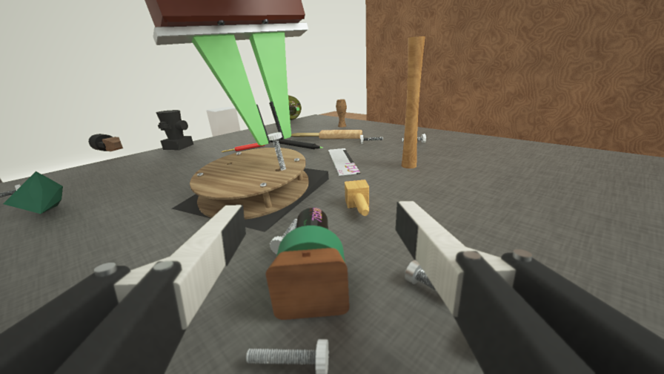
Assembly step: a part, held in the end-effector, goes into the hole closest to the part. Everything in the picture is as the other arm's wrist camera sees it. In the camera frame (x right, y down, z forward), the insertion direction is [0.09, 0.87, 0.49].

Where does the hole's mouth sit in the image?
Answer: (278, 169)
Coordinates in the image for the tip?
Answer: (283, 169)
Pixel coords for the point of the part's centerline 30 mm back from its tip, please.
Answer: (274, 135)
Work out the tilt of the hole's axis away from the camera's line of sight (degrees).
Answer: 66°
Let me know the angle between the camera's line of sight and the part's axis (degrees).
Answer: 74°
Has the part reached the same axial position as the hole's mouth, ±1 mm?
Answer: Yes
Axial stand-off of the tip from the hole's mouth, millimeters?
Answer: 0 mm
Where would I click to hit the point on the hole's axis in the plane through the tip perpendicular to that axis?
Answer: (278, 169)
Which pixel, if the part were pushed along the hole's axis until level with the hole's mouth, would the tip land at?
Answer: (283, 169)
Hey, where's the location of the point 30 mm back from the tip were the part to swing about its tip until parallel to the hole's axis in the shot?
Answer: (276, 136)
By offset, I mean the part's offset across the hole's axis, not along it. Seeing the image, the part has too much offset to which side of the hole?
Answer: The right
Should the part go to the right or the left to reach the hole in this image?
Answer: The left
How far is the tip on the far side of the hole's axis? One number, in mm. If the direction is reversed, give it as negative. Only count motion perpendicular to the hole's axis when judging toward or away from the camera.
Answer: -2
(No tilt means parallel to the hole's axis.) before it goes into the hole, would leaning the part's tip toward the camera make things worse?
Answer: yes
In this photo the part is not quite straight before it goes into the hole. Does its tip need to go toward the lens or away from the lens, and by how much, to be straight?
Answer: Away from the lens, 8°
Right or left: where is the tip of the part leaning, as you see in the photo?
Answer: right
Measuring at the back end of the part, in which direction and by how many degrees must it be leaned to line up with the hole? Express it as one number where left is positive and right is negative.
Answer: -3°
